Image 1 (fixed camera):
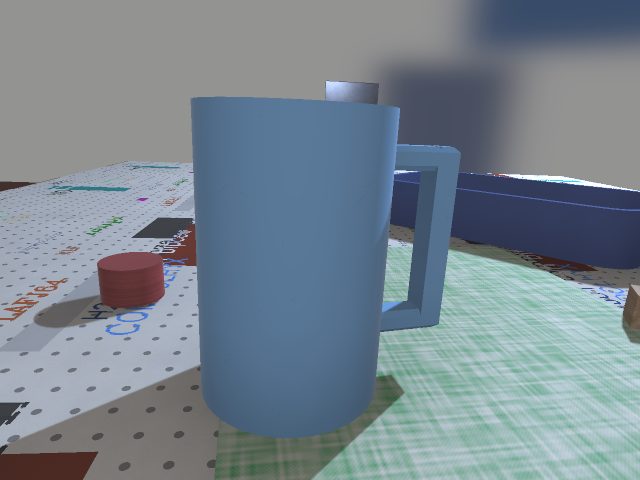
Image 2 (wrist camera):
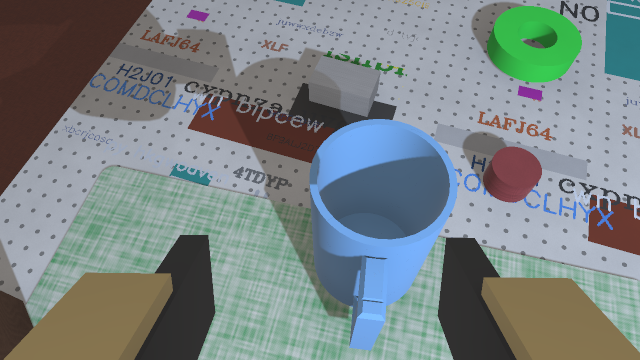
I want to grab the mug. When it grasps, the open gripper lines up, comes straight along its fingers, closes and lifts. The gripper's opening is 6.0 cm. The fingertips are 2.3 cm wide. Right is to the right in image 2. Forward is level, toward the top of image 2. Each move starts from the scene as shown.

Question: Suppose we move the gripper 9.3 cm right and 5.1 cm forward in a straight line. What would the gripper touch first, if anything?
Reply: Nothing

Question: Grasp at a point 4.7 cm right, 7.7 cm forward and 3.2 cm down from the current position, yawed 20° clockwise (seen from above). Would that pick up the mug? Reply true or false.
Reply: false

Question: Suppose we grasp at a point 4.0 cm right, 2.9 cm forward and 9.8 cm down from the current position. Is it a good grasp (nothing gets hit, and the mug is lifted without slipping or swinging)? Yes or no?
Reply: Yes
